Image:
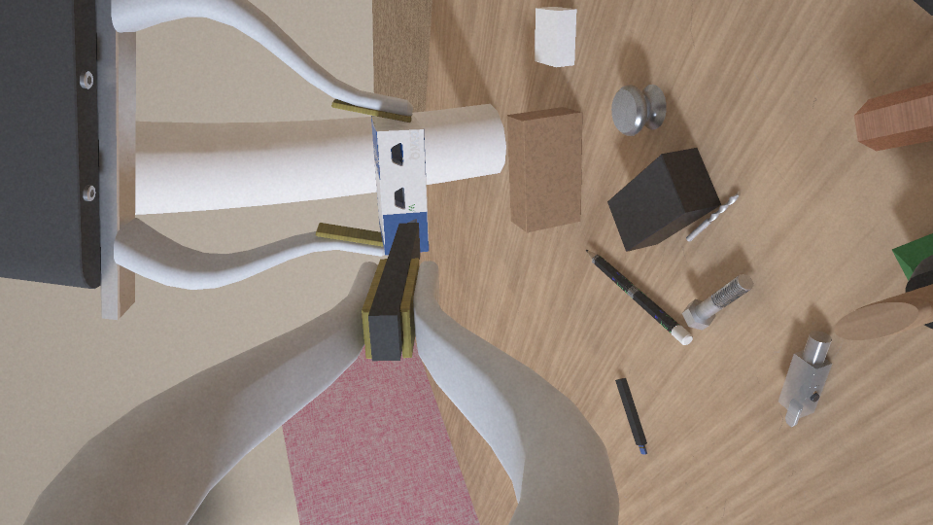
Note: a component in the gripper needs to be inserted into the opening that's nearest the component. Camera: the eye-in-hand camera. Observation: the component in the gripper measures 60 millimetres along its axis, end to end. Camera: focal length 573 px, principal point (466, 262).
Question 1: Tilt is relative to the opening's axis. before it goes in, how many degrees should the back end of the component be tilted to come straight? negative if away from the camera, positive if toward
-3.9°

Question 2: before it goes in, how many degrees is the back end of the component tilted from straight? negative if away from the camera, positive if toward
+3.9°

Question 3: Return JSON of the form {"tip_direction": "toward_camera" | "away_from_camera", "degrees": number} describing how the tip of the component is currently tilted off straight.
{"tip_direction": "away_from_camera", "degrees": 3.9}

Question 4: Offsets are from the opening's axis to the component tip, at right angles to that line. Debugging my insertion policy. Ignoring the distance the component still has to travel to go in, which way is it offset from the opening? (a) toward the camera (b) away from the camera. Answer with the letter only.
b

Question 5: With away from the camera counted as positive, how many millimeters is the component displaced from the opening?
0.6 mm

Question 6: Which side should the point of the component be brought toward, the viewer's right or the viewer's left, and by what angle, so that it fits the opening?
The viewer's left, 10.5°

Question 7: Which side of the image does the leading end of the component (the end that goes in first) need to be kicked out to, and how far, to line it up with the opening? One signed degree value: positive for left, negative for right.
10.5°

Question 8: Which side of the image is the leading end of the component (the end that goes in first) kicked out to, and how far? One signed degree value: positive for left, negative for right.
-10.5°
